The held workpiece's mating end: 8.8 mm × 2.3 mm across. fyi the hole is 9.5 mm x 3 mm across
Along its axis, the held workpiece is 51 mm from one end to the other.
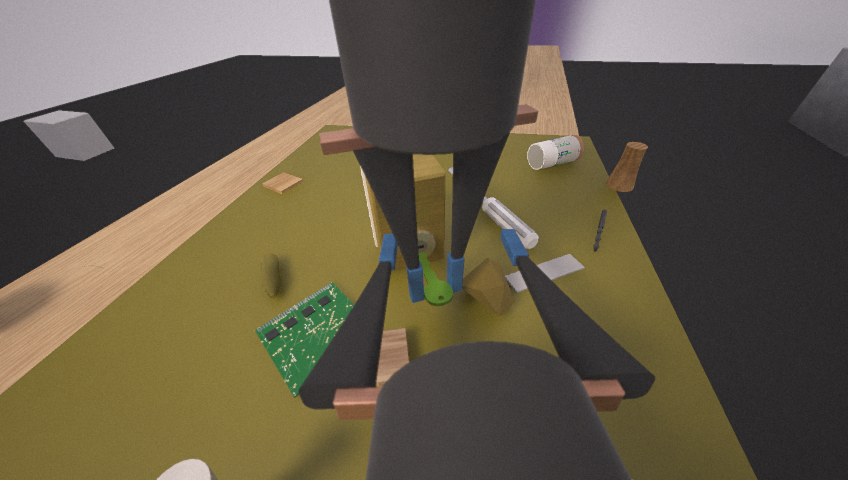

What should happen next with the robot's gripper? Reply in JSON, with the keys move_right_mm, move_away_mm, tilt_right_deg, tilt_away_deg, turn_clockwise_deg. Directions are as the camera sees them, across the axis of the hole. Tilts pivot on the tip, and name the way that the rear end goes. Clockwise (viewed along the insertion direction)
{"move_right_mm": -0.1, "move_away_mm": 0.0, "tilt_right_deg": 0, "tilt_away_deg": 0, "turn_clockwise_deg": 0}

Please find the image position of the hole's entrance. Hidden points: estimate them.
x=418, y=247

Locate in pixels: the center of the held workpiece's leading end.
x=421, y=253

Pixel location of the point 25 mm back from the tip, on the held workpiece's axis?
x=431, y=276

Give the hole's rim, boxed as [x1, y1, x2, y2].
[412, 244, 424, 250]

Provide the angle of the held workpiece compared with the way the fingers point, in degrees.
90

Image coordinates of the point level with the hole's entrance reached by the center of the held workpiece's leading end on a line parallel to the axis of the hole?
x=418, y=247
